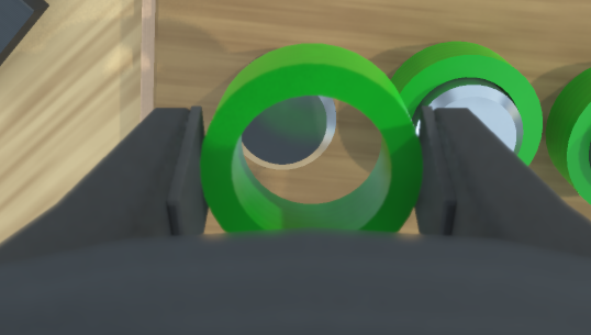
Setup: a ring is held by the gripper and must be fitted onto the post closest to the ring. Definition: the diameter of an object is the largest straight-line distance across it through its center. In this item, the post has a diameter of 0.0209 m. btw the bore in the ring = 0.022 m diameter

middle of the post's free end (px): (281,122)
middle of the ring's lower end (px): (311,139)
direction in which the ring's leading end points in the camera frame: [0.00, -0.34, 0.94]
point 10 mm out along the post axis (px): (279,139)
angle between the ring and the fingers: 16°
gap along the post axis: 22.2 mm
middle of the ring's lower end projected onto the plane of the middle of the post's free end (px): (311,100)
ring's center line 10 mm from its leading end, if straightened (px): (311,163)
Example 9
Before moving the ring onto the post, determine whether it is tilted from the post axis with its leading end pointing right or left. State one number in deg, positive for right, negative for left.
0
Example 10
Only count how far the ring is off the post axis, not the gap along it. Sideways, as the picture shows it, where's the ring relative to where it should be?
Too far right
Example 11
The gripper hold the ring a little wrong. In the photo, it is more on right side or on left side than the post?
Right side
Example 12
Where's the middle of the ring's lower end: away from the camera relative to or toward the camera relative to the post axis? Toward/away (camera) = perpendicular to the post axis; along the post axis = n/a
toward
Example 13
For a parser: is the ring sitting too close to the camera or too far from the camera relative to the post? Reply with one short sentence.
It is too close to the camera.
